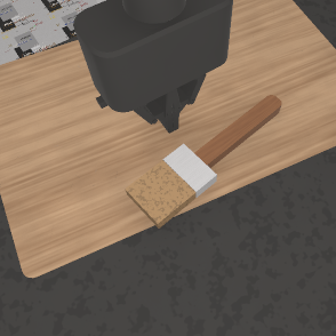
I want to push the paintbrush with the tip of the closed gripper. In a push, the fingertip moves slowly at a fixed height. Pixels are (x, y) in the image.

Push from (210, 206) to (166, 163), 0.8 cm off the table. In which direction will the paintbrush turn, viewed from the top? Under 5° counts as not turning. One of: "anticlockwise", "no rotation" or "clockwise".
clockwise
